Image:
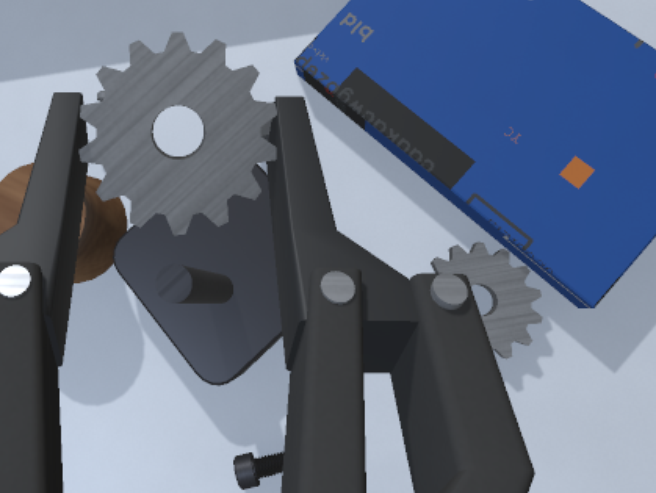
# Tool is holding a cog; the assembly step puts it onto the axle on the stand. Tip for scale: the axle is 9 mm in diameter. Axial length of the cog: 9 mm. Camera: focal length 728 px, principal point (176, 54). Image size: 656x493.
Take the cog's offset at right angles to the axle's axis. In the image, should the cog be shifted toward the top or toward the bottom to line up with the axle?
Toward the bottom

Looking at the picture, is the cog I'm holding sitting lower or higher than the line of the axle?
higher

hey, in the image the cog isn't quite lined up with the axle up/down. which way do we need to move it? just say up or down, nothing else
down

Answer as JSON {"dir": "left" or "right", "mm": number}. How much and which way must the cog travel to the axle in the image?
{"dir": "left", "mm": 12.5}

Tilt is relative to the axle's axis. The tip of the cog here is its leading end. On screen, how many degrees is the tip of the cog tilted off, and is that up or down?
14°, up

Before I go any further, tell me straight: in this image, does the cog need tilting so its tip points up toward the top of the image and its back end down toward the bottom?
No

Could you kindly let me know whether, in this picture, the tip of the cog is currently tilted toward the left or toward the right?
The tip is tilted toward the left.
